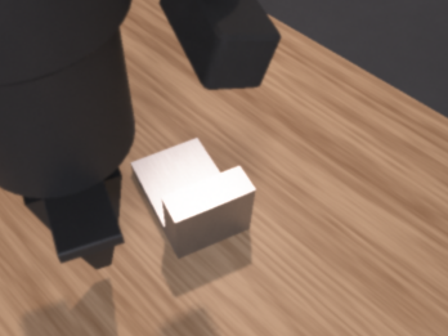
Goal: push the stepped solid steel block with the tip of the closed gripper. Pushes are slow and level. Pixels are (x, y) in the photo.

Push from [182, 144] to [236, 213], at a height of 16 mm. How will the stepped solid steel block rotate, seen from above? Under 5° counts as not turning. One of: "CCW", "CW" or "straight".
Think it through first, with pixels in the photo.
In the photo, it goes mostly down.
The center of mass is at [196, 201].
The push's line passes right of the center of mass.
Pushing down, right of the center of mass, turns it clockwise.
Answer: CW
